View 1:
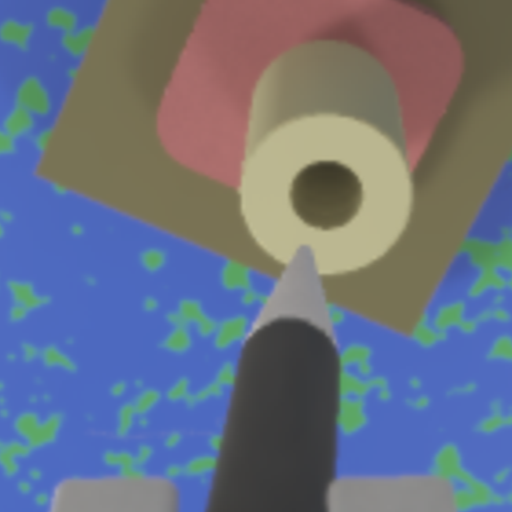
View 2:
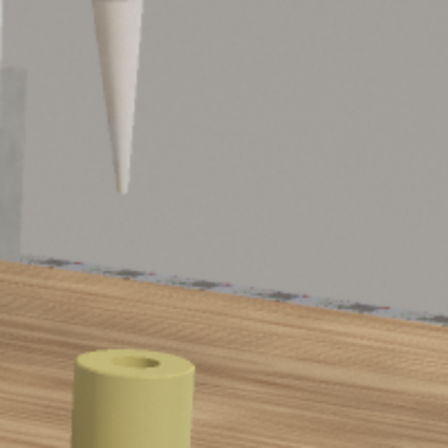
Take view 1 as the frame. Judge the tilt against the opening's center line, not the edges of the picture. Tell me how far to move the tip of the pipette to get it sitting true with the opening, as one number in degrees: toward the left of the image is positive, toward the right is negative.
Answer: 2°
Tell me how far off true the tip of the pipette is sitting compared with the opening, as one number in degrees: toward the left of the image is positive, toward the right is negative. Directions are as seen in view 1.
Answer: -2°
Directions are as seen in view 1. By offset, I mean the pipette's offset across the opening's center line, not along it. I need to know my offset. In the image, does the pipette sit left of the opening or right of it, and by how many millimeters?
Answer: Left of it, 2.6 mm
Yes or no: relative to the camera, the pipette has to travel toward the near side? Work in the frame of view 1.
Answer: No
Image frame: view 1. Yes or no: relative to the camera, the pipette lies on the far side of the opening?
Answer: No
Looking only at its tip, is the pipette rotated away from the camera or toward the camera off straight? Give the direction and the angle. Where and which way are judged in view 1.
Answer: Away from the camera, 5°
